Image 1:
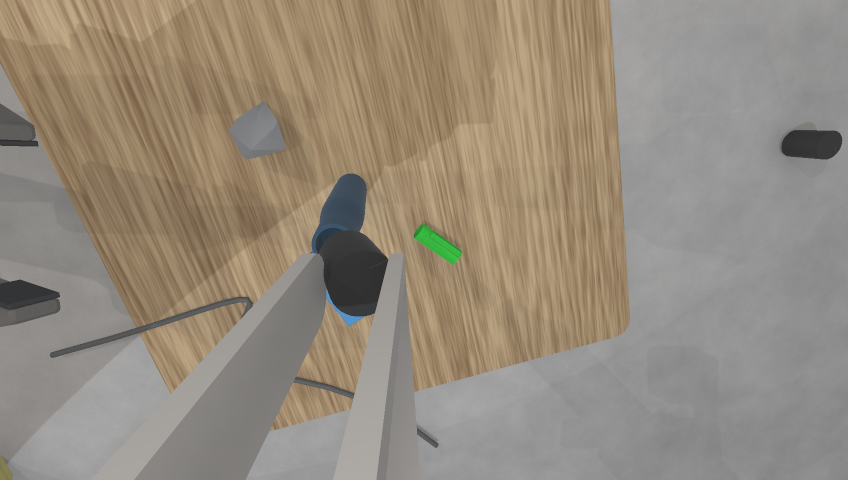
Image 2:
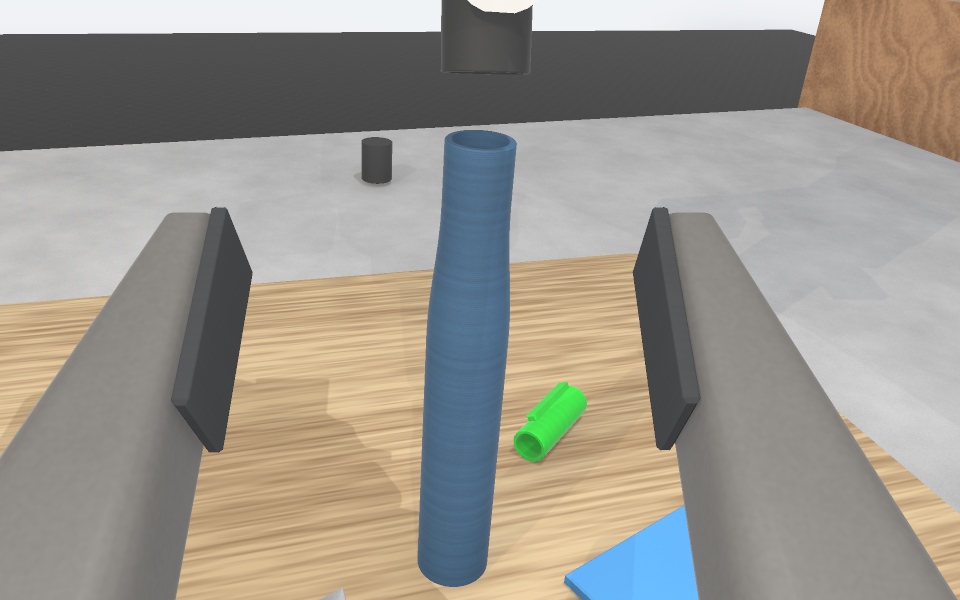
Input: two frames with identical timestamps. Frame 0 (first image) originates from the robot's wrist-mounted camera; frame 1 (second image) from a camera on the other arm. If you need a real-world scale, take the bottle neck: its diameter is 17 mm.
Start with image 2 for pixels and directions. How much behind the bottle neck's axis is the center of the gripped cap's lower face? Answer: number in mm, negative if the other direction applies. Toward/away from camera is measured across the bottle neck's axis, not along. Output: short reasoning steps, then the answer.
Image 2: leading end at [485, 73], bottle neck at [480, 139]
Image 1: leading end at [347, 258], bottle neck at [333, 245]
Let g be the gap along the axis, d the offset away from image 2's camera, and s the offset to the right in image 2
s ≈ 0.0 mm
In image 2 it looks 15.3 mm out along the axis: 0.96 g + 0.28 d = 15.3
In image 1 it looks 6.0 mm across the axis (right is positive): 0.97 d + 0.23 s = 6.0
Solving: g = 14.1 mm, d = 6.2 mm
So: 6.2

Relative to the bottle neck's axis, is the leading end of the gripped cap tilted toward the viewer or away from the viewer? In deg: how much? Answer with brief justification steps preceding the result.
If it were straight, the gripped cap would be seen about 78° from end-on
It's seen about 91° from end-on
Its back end leans 91 - 78 = 13° away from the viewer, so its leading end points toward the viewer
So: 13° toward

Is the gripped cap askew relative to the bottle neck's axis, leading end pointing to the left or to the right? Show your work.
Leading end at [485, 73]
10 mm back along its center line: [486, 27]
If it were straight, that would be at [488, 28]
The difference has a component of 2.0 px to the left
At about 4.37 px/mm, that's 2.0 / 4.37 = 0.5 mm
Its back end leans asin(0.5 / 10) = 3° that way, so its leading end points to the right
So: right
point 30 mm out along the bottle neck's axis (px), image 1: [324, 273]
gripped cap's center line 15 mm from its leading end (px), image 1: [356, 271]
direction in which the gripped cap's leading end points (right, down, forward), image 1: [-0.36, -0.25, 0.90]
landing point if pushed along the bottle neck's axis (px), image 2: [481, 132]
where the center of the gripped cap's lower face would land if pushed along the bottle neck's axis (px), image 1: [349, 246]

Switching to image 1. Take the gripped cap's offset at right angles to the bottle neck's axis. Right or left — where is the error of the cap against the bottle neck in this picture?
Right
